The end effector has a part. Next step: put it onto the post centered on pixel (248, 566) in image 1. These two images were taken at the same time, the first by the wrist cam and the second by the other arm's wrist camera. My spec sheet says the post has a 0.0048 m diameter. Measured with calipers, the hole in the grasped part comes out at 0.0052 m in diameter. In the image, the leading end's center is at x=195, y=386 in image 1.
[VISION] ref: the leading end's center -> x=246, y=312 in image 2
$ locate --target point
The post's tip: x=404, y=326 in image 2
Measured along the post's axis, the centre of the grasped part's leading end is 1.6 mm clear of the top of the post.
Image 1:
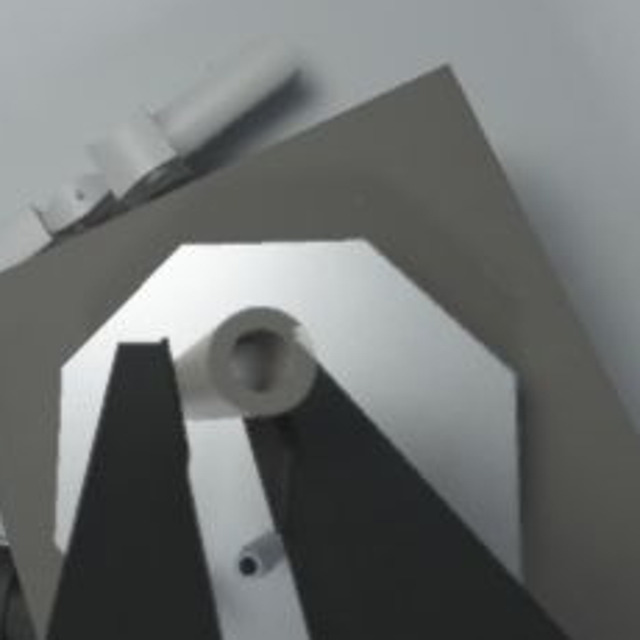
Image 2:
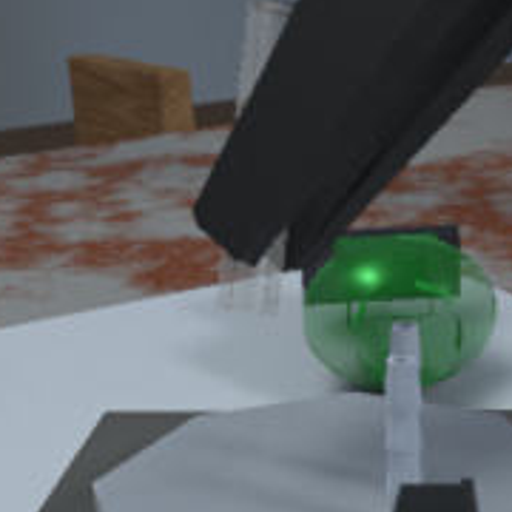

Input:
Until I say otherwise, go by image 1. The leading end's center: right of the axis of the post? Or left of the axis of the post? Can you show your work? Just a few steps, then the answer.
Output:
Leading end at x=195, y=386, post at x=248, y=566
Gap along the axis ≈ 1.6 mm
Pushed straight on, it lands at x=198, y=387
Its miss has a component of 45.9 px left
Scale that way ≈ 7.71 px/mm
Offset = 45.9 / 7.71 = 6.0 mm
=> left
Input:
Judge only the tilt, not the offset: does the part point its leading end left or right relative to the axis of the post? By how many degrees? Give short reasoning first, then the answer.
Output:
Leading end at x=195, y=386
30 mm back along its center line: x=233, y=371
If it were straight, that would be at x=125, y=371
The difference has a component of 103.7 px right
At about 9.97 px/mm, that's 103.7 / 9.97 = 10.4 mm
Its tail end leans asin(10.4 / 30) = 20° that way, so its leading end points left
=> 20 degrees left
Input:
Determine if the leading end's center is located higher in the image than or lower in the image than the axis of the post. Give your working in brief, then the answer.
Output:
Leading end at x=195, y=386, post at x=248, y=566
Gap along the axis ≈ 1.6 mm
Pushed straight on, it lands at x=198, y=387
Its miss has a component of 178.6 px up in the image
Scale that way ≈ 7.92 px/mm
Offset = 178.6 / 7.92 = 22.6 mm
=> higher
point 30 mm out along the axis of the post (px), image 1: x=192, y=610
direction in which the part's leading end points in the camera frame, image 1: [0.00, 0.14, 0.99]
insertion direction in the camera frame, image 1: [0.35, 0.14, 0.93]
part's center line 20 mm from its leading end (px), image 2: x=261, y=174
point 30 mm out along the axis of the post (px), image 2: x=400, y=114
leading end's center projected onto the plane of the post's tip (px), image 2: x=247, y=322
